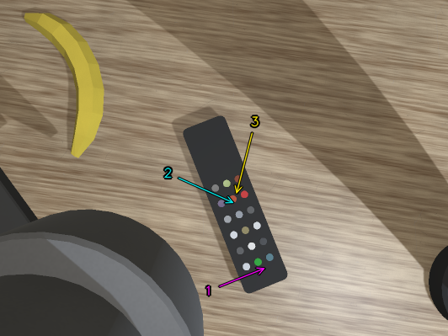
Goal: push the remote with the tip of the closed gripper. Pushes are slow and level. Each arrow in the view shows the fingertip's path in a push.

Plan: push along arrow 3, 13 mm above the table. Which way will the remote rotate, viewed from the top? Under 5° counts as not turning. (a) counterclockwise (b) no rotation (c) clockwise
a
